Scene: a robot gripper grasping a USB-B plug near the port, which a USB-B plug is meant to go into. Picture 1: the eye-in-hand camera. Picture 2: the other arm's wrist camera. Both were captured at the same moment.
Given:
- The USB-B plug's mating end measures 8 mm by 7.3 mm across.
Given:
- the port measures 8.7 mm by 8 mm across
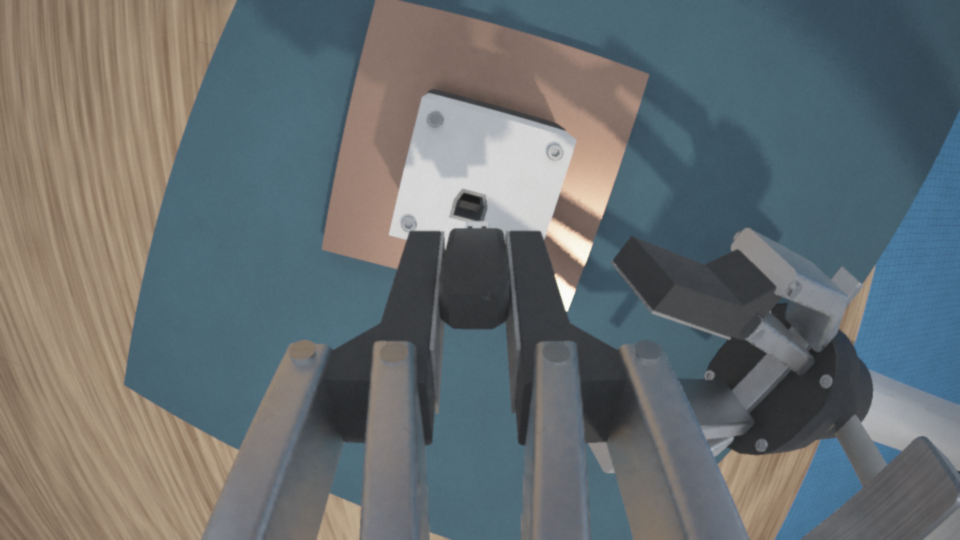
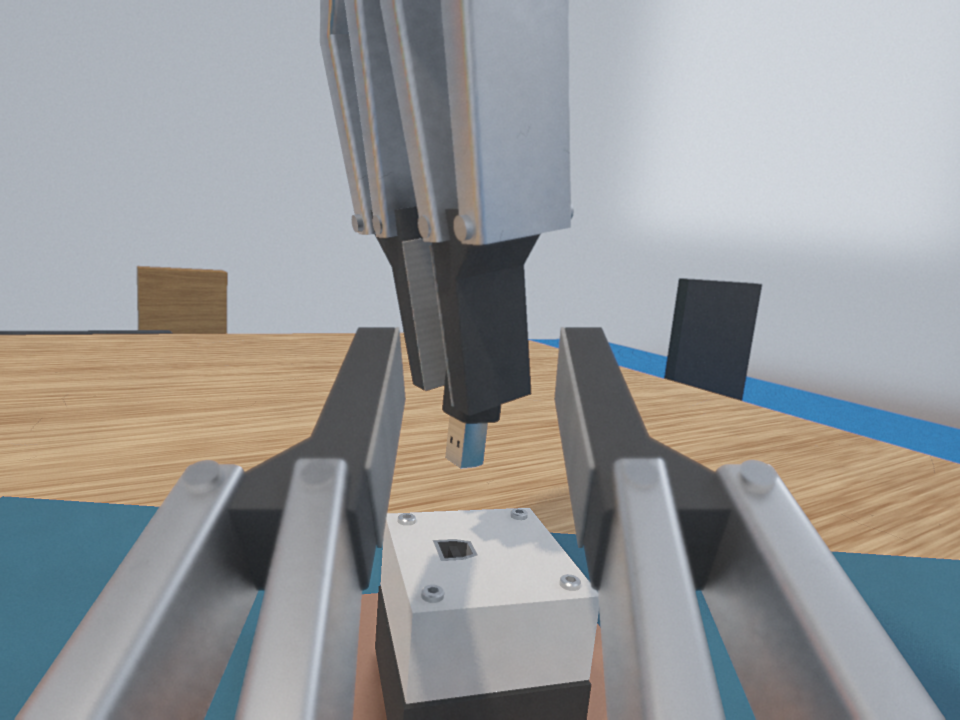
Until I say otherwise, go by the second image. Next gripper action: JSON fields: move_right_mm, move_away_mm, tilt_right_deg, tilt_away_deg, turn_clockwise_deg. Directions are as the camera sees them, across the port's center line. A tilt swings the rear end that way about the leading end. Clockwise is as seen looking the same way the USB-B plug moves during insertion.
{"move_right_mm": -0.6, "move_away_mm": 2.2, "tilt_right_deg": -1, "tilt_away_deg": -2, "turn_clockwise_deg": 15}
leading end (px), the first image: [477, 234]
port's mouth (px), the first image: [469, 206]
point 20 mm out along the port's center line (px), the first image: [469, 226]
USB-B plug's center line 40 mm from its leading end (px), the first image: [474, 293]
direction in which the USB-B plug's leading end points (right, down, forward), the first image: [0.02, -0.33, 0.94]
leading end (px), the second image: [465, 462]
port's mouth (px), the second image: [455, 549]
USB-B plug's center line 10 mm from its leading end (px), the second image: [469, 424]
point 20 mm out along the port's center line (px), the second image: [461, 477]
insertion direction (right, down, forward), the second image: [-0.09, 0.98, 0.19]
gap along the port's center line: 24.9 mm
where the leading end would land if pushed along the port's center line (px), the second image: [457, 553]
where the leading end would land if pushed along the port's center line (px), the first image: [476, 208]
